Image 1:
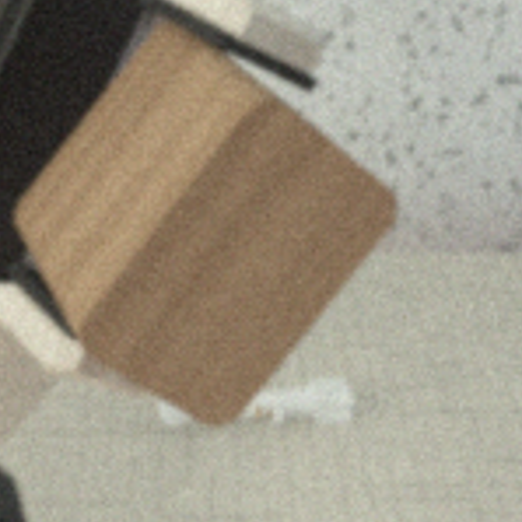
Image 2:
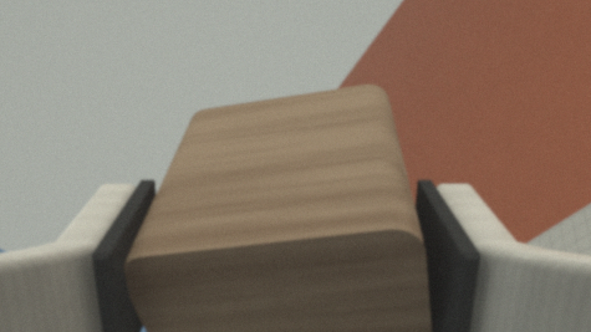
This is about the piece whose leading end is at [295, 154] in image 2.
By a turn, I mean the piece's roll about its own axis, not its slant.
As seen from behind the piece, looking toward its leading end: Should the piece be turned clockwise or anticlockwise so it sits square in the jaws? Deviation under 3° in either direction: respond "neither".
clockwise
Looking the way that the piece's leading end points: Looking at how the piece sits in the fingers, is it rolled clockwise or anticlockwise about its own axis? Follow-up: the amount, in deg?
11° anticlockwise
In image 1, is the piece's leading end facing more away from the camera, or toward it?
toward
